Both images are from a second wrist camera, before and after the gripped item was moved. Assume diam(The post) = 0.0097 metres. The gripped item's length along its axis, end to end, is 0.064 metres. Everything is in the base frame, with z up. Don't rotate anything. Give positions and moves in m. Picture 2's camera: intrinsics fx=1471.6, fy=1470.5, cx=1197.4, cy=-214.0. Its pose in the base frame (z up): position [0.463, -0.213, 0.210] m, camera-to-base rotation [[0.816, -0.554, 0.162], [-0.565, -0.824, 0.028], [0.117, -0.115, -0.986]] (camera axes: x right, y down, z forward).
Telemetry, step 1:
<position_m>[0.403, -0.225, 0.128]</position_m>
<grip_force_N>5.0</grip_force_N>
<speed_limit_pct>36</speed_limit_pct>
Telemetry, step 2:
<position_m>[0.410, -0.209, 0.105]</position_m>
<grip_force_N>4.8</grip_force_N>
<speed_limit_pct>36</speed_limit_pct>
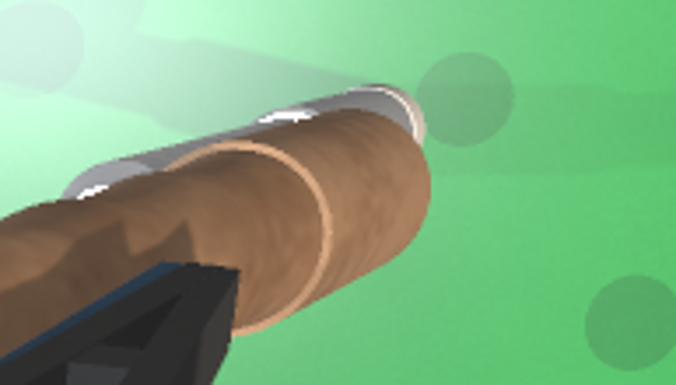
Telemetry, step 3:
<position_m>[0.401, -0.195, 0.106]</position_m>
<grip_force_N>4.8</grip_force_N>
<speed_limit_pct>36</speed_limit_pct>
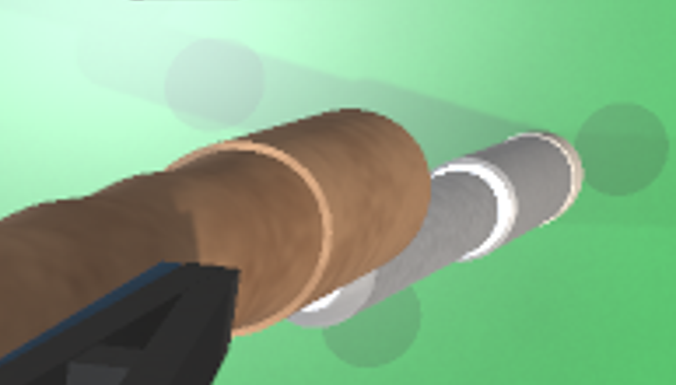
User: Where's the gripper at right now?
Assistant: [0.401, -0.195, 0.106]
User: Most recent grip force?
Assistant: 4.8 N
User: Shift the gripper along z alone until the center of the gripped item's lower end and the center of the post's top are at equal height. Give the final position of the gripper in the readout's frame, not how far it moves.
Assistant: [0.401, -0.195, 0.104]
